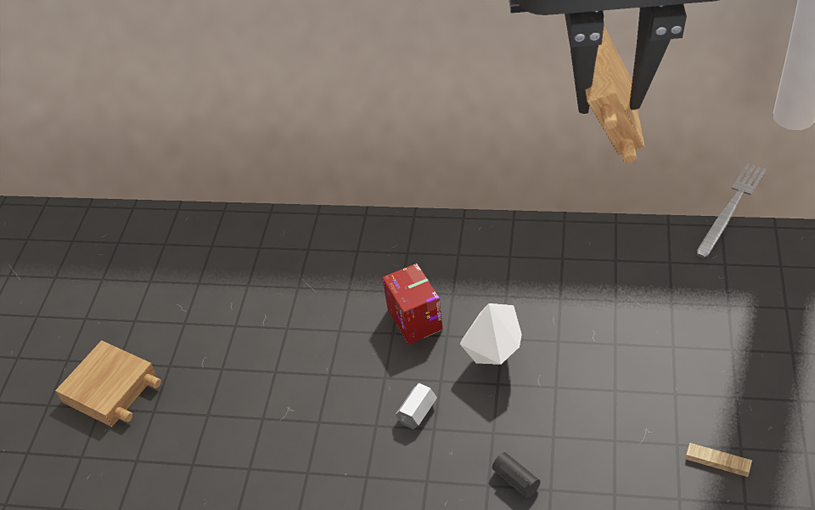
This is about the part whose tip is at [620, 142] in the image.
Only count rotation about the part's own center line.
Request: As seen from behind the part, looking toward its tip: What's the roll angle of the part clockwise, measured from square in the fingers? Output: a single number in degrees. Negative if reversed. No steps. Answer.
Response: 23.1
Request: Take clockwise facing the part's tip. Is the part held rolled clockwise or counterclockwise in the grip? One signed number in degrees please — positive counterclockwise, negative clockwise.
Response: 23.1
